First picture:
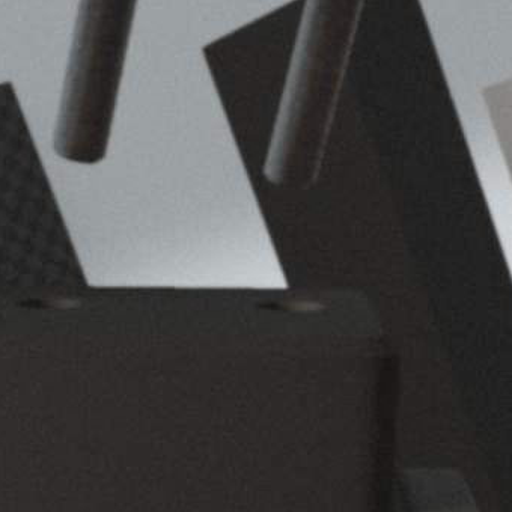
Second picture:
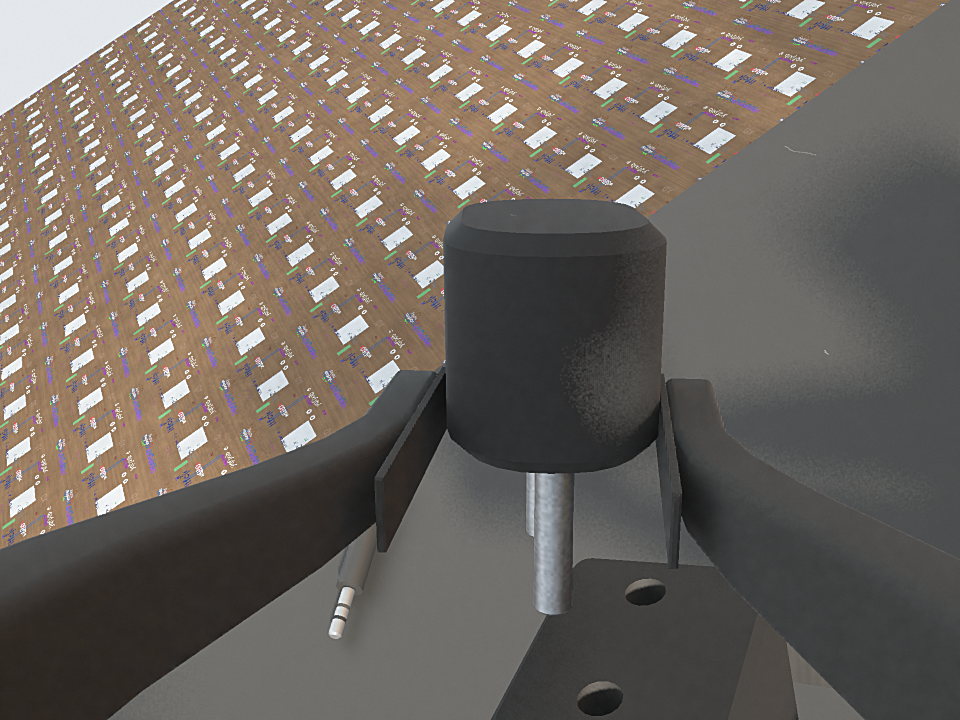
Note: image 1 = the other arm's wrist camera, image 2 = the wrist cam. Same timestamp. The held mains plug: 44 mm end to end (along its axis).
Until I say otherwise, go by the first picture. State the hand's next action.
Swing the held mains plug's tail end 12° left and 10° away from the camera, pivoting on its leading end. Twist it 26° clockwise, as seen from its tail end. Shift the held mains plug 1.3 mm left and 8.3 mm toward the camera. Then guide it straight in.
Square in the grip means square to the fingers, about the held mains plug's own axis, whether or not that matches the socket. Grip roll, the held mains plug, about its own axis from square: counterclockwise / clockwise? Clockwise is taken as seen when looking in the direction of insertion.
Counterclockwise
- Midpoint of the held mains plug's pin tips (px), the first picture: [185, 170]
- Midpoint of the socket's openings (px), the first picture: [167, 304]
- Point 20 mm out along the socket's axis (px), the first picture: [169, 38]
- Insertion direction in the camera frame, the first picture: [0.00, 0.97, 0.24]
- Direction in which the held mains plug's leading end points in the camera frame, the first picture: [-0.19, 0.89, 0.41]
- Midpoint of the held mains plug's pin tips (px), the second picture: [547, 568]
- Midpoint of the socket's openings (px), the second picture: [623, 641]
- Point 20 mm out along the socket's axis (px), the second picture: [591, 507]
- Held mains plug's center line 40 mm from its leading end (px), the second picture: [550, 248]
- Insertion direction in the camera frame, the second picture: [0.24, 0.89, 0.39]
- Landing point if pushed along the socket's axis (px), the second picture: [564, 630]
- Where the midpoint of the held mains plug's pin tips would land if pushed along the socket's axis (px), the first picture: [184, 291]
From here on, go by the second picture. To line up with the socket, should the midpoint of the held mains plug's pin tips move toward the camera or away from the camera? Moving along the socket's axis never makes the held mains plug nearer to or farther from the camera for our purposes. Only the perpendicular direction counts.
Toward
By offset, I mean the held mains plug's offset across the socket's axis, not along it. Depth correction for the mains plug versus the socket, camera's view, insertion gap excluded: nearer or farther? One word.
nearer
